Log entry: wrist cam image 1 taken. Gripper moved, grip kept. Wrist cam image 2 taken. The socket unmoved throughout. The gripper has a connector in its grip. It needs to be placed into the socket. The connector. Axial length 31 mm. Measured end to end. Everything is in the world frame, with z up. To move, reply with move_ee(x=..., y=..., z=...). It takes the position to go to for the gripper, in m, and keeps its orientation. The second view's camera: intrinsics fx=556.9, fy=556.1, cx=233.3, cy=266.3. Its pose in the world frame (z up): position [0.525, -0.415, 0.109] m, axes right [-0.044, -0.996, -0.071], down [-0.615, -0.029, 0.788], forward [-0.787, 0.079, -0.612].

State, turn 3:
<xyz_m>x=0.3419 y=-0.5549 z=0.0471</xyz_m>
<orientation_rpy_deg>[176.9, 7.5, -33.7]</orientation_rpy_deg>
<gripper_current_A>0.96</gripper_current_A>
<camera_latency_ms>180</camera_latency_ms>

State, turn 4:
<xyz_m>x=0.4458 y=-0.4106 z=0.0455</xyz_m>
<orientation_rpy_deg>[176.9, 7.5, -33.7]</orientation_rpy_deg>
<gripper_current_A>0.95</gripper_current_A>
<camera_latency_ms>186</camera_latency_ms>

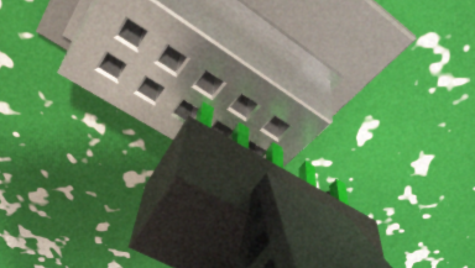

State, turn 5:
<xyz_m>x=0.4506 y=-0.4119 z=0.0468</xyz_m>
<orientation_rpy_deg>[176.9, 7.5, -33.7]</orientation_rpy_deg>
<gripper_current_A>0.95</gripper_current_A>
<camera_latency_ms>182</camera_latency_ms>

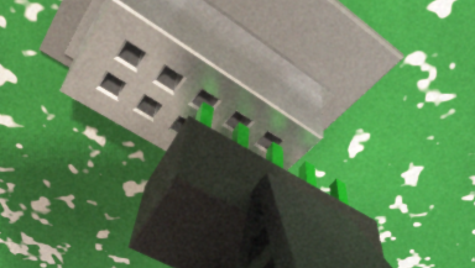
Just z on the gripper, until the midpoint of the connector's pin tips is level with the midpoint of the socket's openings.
move_ee(x=0.4506, y=-0.4119, z=0.0437)

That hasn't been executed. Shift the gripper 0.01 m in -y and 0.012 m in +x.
move_ee(x=0.4626, y=-0.4219, z=0.0468)
